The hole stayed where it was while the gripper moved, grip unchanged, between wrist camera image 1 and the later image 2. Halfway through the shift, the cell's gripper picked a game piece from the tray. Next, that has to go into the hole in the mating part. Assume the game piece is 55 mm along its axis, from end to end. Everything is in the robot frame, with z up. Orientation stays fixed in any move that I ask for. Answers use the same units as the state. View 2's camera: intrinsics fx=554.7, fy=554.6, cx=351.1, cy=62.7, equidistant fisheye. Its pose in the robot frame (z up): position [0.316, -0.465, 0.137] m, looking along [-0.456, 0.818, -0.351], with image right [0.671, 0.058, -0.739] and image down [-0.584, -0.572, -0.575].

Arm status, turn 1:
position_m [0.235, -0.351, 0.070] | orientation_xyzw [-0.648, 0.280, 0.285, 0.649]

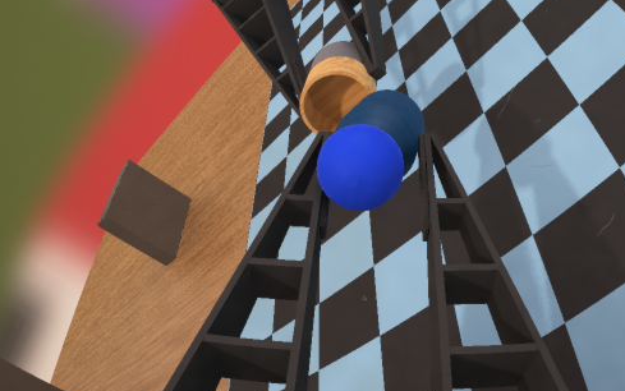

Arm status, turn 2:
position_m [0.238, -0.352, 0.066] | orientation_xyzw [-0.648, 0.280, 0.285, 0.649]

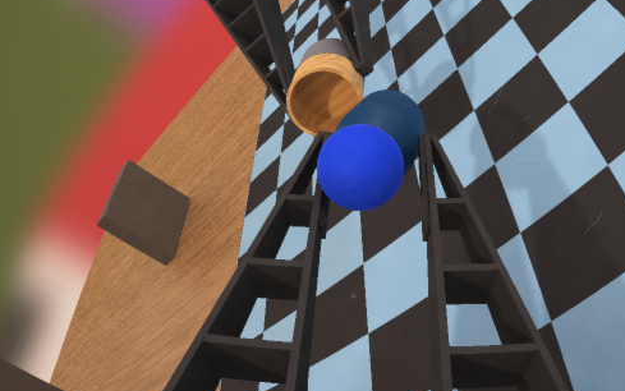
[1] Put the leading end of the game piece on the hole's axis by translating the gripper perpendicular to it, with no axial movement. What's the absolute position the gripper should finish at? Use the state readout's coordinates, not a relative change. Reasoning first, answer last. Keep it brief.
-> Now at [0.238, -0.352, 0.066]
Move by [-0.014, 0.000, 0.016]
x: 0.238 - 0.014 = 0.224
y: -0.352 + 0.000 = -0.352
z: 0.066 + 0.016 = 0.082
=> [0.224, -0.352, 0.082]
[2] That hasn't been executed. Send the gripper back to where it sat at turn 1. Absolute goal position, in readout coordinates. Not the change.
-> [0.235, -0.351, 0.070]
